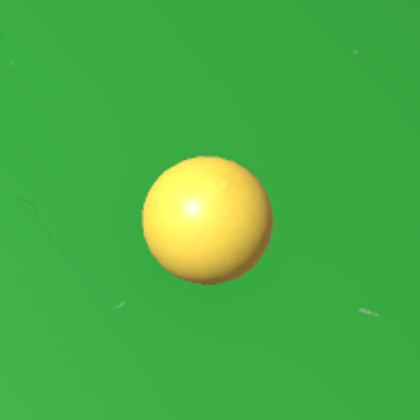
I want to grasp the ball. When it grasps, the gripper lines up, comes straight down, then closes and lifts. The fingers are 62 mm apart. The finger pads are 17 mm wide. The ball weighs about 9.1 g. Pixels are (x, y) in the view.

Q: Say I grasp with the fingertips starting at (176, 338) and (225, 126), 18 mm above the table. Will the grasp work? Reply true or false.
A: true
